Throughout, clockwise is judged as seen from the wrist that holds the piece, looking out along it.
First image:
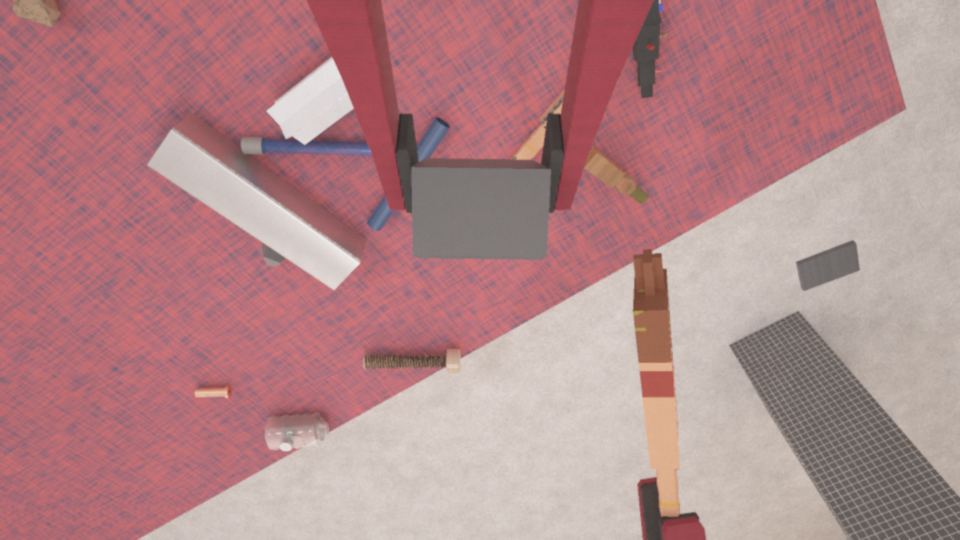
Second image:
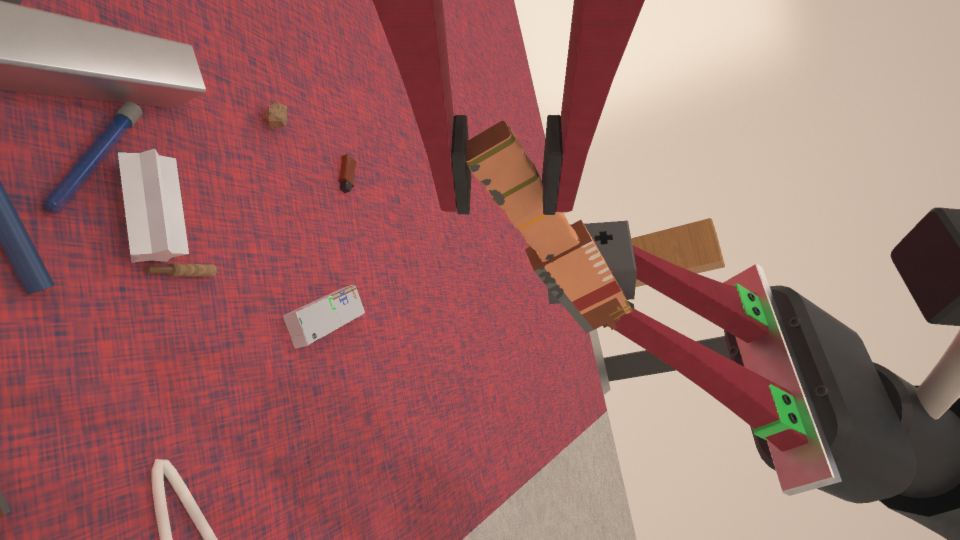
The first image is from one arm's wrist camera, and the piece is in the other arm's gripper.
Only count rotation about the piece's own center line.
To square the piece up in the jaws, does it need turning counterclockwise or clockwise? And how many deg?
20° clockwise
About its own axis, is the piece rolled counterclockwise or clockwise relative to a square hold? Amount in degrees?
20° counterclockwise
